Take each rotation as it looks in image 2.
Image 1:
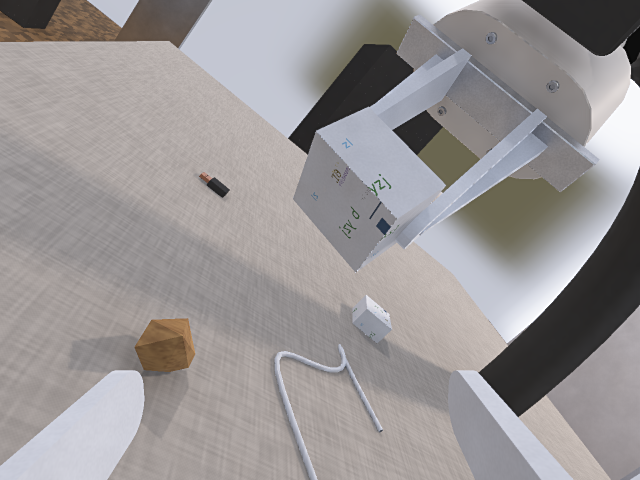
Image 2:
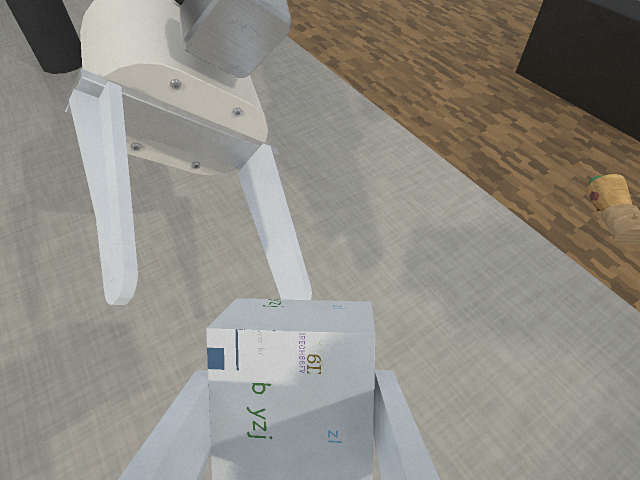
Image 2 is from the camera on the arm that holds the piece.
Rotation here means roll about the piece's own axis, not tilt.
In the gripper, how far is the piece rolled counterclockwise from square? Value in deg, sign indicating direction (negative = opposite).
0
